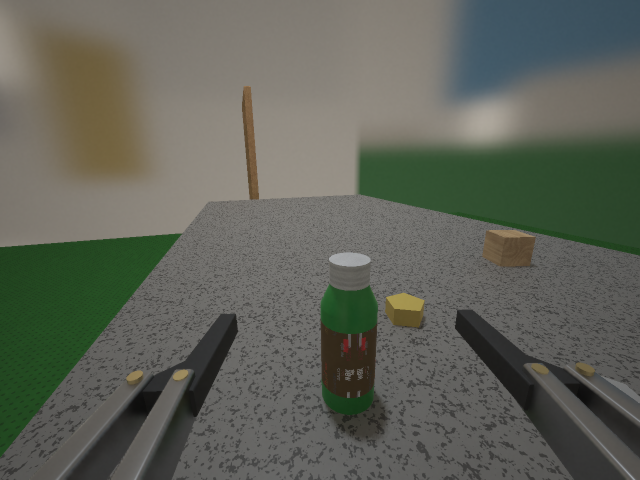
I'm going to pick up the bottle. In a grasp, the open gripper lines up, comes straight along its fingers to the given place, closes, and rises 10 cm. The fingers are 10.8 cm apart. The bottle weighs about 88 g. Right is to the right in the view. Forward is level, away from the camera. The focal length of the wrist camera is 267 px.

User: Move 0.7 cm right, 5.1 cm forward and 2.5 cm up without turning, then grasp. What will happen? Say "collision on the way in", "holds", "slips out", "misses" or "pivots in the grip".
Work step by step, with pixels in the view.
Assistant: Open fingertips: (268, 245) and (433, 242)
Their height above the table: 12.3 cm
Way in: clear.
Between the pads: nothing. They close 0.7 cm to the side of it.
Answer: misses

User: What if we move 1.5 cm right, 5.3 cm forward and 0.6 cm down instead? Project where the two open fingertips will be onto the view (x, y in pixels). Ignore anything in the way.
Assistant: (282, 286) and (439, 283)

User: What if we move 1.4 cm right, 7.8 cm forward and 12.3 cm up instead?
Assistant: (275, 88) and (441, 85)

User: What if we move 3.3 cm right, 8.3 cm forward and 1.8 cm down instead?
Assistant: (310, 284) and (443, 282)

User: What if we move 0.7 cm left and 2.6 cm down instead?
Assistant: (229, 367) and (437, 363)
